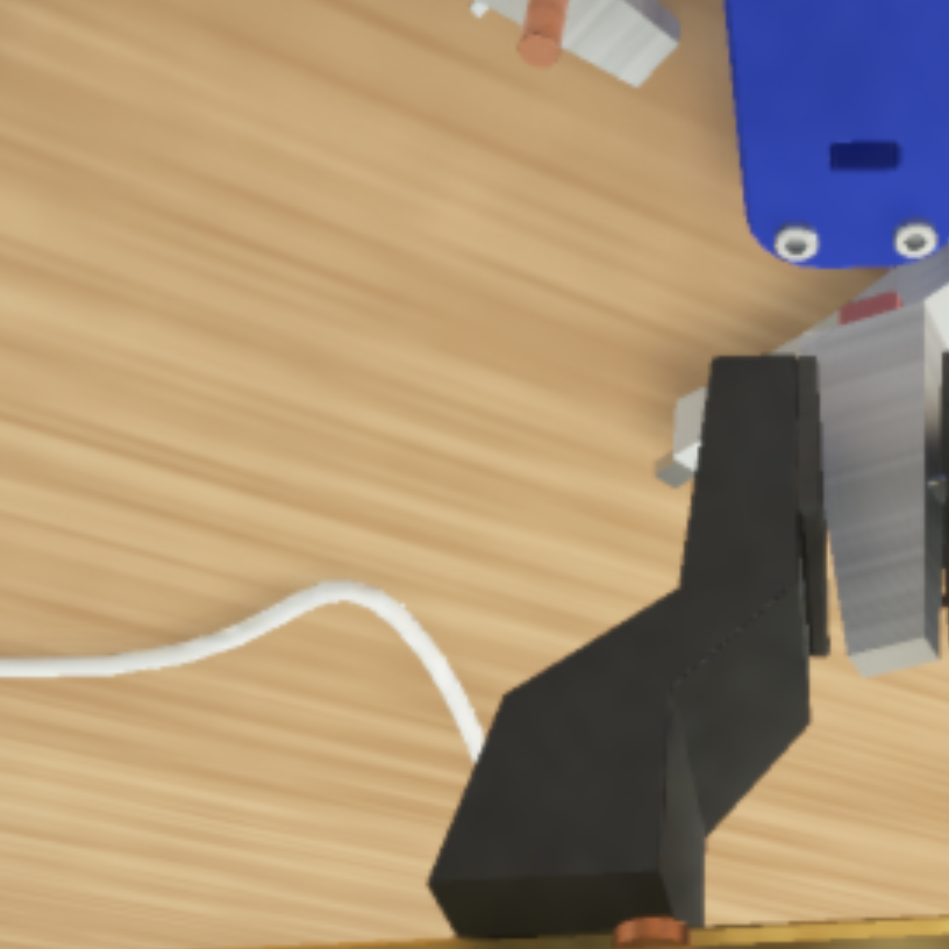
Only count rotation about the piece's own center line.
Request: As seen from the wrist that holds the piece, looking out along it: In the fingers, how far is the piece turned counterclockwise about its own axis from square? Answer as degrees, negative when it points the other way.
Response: 20
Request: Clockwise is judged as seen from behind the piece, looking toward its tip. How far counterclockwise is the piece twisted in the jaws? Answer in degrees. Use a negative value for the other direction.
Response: 20
